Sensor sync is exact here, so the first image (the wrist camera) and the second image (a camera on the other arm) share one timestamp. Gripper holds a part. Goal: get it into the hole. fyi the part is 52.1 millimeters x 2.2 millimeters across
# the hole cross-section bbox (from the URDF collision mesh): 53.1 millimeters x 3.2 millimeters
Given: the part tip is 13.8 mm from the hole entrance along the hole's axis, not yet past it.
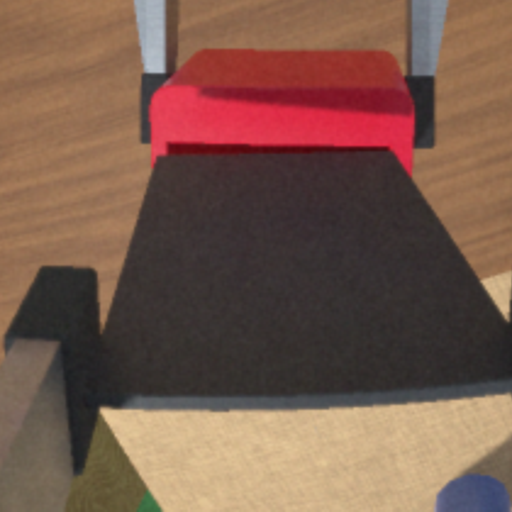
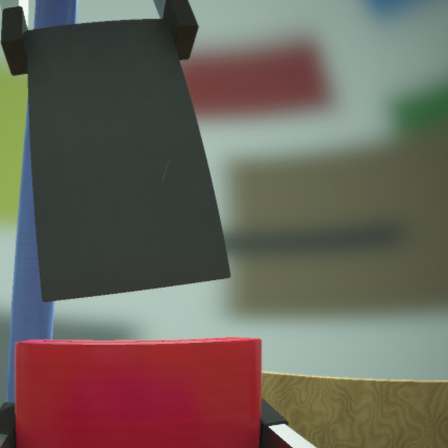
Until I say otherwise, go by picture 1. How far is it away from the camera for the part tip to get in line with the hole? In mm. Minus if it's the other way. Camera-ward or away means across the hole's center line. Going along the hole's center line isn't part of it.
2.7
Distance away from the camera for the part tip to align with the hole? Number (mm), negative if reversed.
2.7
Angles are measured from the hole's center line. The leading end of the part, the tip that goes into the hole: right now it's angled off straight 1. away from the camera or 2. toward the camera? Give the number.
1
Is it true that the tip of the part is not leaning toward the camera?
Yes
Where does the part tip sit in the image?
(275, 158)
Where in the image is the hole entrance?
(277, 151)
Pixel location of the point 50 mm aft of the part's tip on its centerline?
(291, 244)
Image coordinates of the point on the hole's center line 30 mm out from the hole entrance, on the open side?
(266, 193)
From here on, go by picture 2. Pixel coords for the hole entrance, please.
(140, 341)
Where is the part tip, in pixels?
(139, 290)
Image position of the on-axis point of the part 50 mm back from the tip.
(114, 127)
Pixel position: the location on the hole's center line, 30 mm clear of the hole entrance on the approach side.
(139, 234)
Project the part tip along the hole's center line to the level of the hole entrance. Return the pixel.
(139, 342)
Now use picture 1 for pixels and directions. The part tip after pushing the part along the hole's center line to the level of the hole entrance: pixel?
(280, 141)
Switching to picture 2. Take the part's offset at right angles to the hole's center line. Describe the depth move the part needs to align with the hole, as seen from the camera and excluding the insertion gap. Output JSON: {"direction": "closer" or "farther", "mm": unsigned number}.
{"direction": "farther", "mm": 2.7}
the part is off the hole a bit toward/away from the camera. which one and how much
toward, 2.7 mm
